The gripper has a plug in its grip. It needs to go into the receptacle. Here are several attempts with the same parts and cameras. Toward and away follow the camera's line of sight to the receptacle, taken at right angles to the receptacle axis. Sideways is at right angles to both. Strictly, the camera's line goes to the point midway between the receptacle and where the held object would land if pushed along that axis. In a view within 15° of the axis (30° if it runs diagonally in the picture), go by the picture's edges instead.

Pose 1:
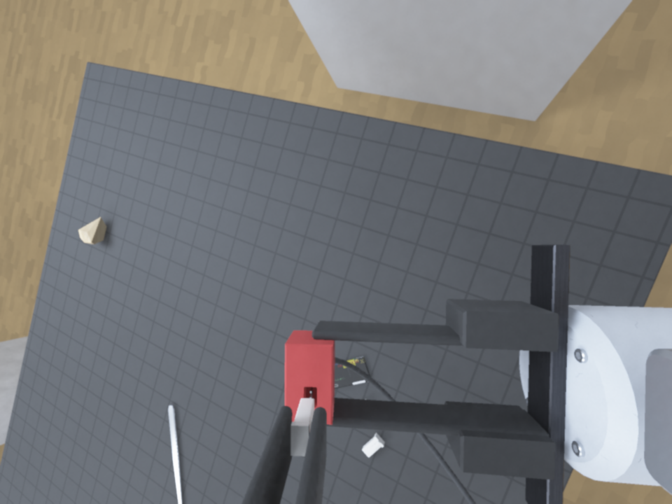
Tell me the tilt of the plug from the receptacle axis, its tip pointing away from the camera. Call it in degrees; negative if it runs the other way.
0
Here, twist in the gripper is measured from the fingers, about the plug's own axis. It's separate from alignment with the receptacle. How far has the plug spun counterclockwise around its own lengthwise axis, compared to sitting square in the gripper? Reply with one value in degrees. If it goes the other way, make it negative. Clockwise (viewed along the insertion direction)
0
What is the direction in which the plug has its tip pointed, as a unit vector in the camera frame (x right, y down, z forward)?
[0.04, -0.02, 1.00]

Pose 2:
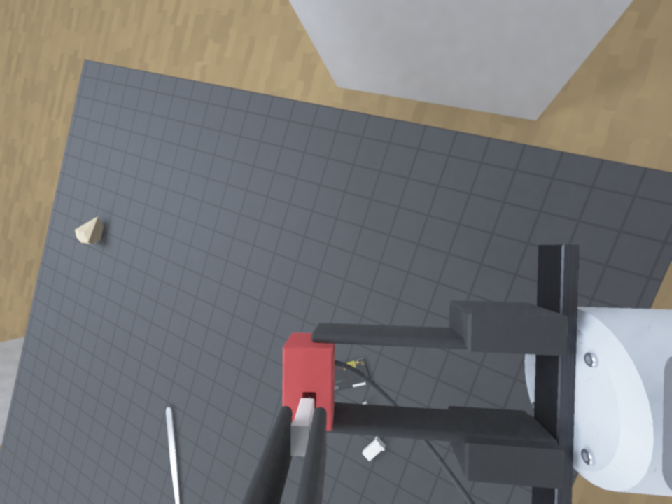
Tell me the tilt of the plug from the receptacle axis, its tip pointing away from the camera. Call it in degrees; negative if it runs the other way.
0
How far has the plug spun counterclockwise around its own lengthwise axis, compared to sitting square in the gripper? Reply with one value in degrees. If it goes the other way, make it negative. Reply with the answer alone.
0
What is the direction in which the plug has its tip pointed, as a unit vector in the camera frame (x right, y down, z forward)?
[0.04, -0.02, 1.00]

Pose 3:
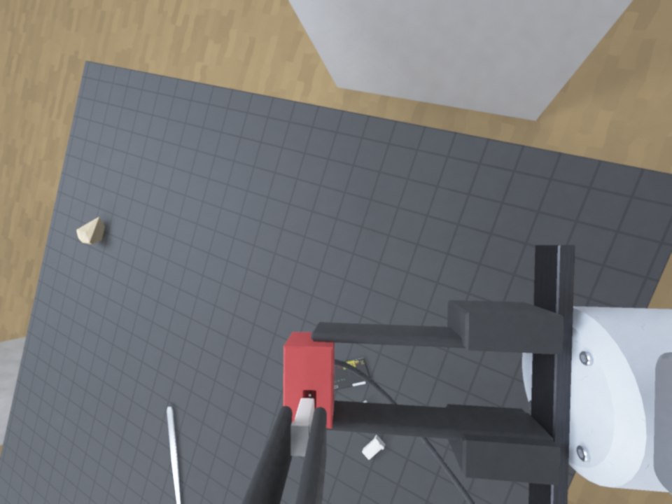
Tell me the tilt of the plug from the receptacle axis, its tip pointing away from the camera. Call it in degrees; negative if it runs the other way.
0
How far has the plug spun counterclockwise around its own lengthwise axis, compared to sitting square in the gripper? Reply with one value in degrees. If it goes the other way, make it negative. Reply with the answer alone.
0
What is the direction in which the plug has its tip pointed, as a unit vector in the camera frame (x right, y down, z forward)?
[0.04, -0.02, 1.00]

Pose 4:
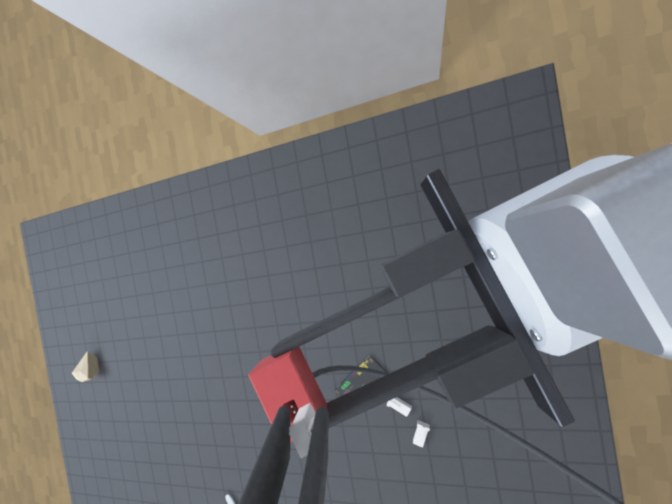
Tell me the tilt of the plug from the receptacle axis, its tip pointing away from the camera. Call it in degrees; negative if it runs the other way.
6
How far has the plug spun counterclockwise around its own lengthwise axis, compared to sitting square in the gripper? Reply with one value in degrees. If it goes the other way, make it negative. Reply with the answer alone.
30
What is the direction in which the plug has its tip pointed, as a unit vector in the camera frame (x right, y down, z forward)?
[0.05, 0.15, 0.99]

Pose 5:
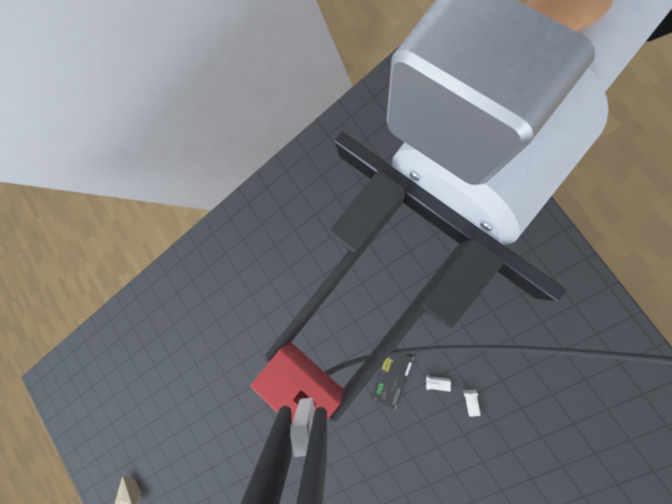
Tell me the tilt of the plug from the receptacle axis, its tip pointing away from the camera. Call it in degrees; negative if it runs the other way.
-8
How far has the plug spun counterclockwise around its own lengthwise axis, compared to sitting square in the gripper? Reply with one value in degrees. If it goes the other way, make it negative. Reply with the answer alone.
11
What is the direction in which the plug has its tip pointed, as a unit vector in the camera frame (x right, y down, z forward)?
[0.04, -0.02, 1.00]

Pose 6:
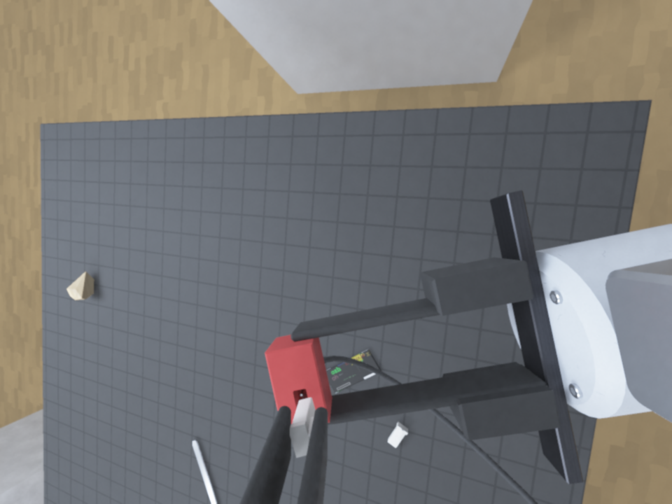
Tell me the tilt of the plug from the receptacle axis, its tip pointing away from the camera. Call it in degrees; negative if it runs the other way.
0
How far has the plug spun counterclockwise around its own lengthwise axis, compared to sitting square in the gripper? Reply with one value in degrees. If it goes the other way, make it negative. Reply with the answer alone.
17
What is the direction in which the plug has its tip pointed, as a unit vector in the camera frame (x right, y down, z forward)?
[0.04, -0.02, 1.00]

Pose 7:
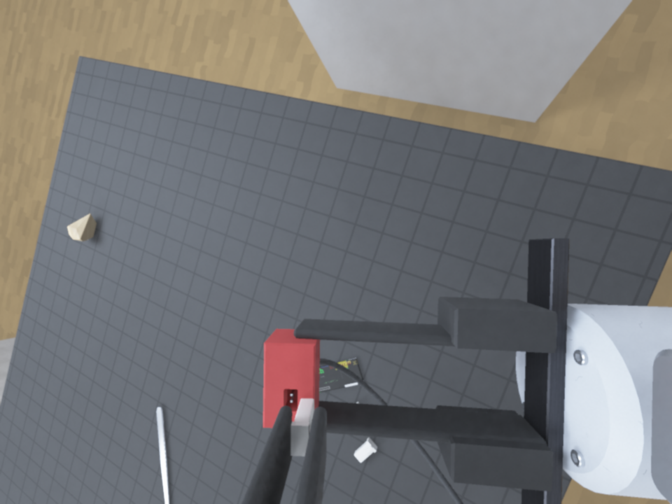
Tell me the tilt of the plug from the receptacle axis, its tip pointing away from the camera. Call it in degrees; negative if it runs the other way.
0
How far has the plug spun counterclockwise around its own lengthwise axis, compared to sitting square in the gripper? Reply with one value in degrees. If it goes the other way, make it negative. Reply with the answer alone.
0
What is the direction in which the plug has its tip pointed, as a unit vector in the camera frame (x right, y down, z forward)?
[0.04, -0.01, 1.00]

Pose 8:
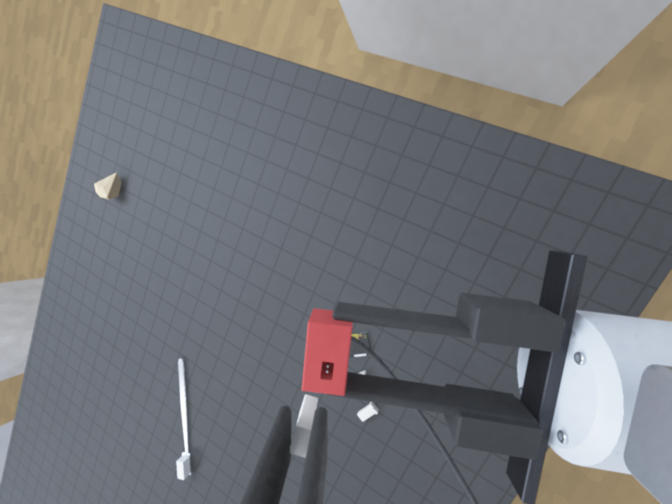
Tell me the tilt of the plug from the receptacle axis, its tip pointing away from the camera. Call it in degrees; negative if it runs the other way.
1
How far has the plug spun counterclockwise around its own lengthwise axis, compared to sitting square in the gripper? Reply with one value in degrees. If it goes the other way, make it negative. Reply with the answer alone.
-16
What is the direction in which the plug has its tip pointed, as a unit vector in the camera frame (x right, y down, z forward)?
[0.05, -0.11, 0.99]
